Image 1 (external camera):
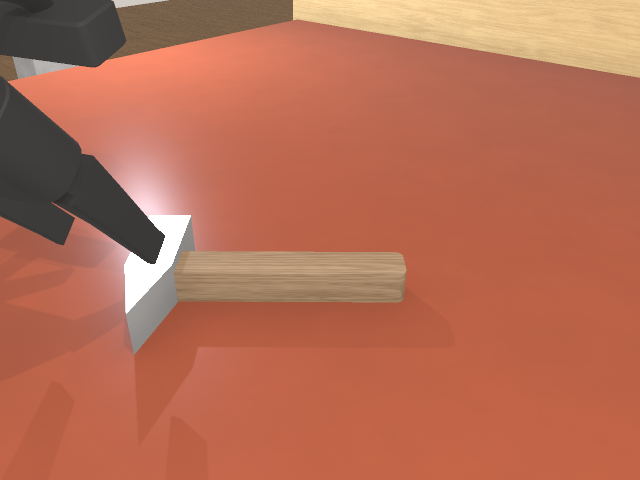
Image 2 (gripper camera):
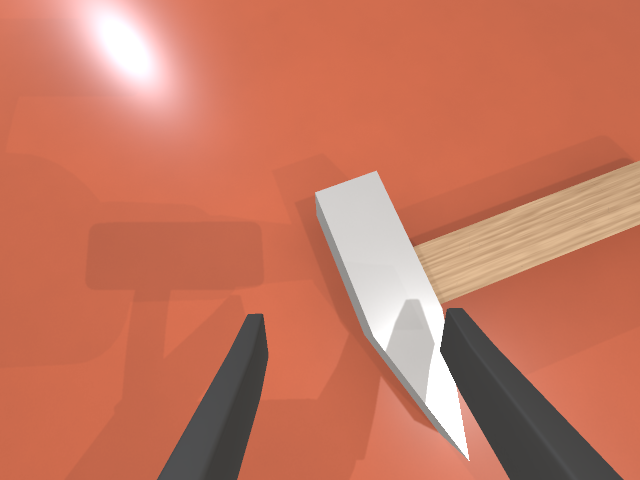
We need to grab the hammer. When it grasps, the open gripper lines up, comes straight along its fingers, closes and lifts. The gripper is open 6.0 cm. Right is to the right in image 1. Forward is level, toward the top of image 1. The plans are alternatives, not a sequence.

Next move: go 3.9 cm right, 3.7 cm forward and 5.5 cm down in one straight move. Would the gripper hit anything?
Yes.

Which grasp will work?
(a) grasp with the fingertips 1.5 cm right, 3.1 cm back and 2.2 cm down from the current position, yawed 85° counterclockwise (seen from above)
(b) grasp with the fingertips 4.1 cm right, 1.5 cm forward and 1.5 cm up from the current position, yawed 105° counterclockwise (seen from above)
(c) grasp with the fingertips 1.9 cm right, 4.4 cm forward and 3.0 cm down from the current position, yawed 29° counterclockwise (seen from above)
(c)

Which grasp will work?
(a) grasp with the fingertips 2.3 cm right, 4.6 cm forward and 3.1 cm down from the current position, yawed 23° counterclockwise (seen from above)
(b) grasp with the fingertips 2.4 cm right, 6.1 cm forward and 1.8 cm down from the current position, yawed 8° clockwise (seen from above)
(a)

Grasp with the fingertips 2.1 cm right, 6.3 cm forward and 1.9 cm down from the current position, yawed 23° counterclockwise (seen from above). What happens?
It swings in the fingers, since they grip too far from its center of mass.

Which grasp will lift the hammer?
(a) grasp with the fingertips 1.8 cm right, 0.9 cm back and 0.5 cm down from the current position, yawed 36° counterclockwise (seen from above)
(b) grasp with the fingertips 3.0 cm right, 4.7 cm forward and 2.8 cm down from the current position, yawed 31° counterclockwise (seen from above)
(b)

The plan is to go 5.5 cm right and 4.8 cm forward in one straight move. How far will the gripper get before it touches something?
All the way

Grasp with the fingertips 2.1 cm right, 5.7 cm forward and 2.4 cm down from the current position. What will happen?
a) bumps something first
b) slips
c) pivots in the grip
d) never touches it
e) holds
c

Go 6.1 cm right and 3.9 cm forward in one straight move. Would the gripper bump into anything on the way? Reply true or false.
false

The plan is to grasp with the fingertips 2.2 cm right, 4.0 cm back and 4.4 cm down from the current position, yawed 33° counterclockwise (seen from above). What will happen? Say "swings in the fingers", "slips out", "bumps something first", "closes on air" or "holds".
bumps something first
